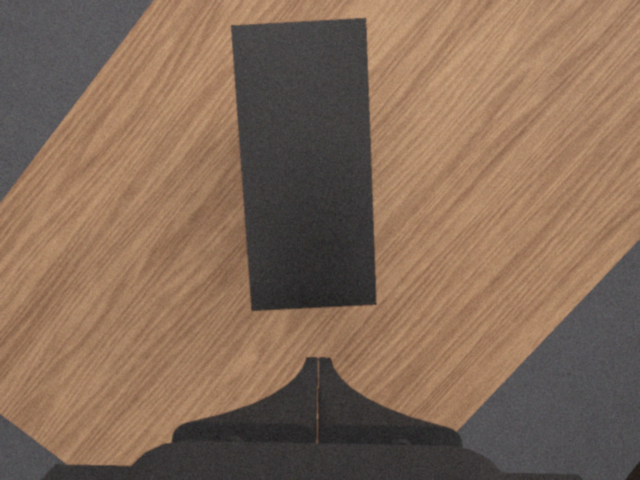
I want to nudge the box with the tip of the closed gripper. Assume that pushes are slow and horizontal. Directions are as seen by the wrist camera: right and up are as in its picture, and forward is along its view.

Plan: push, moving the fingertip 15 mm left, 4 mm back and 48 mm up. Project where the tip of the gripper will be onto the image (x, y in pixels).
(282, 248)

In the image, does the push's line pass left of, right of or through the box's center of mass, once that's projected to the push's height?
Left of it

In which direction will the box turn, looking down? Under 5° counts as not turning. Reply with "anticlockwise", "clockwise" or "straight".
clockwise

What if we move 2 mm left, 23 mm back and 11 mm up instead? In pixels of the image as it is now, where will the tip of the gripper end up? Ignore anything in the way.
(312, 355)

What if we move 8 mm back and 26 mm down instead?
(318, 435)

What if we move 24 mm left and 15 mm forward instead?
(266, 349)

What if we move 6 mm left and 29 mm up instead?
(303, 293)

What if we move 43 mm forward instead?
(318, 332)

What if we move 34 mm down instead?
(318, 441)
